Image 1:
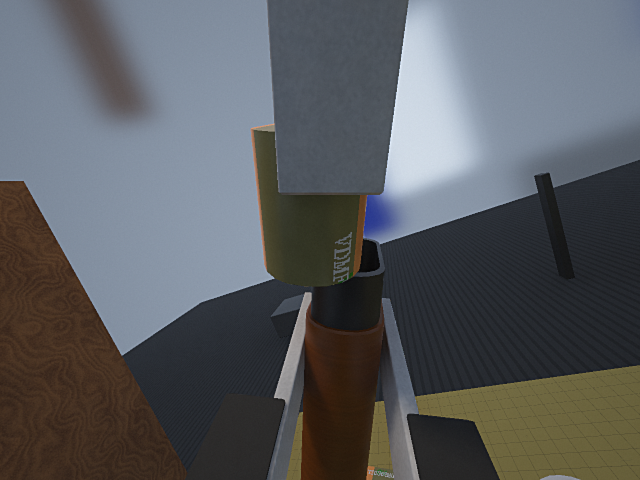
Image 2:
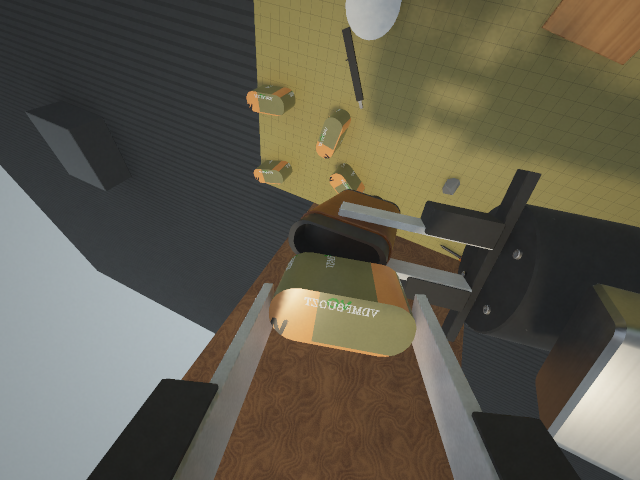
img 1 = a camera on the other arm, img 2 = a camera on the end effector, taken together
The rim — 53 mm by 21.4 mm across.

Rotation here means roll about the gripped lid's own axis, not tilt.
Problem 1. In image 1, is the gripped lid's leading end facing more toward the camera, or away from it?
away
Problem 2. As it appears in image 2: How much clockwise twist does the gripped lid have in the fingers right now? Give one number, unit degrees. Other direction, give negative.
7
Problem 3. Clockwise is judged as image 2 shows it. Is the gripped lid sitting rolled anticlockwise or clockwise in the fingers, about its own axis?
clockwise
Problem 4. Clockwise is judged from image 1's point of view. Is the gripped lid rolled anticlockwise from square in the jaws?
no
